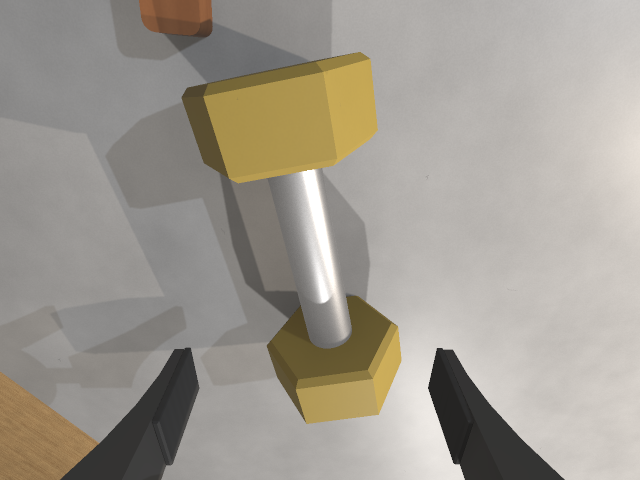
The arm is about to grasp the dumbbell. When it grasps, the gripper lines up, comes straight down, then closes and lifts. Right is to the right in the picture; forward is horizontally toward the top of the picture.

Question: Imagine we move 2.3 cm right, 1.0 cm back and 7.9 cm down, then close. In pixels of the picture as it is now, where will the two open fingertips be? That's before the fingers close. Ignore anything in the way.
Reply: [295, 254] and [428, 255]

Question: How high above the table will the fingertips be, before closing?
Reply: 3.0 cm

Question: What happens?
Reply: A finger hits the dumbbell on the way in.
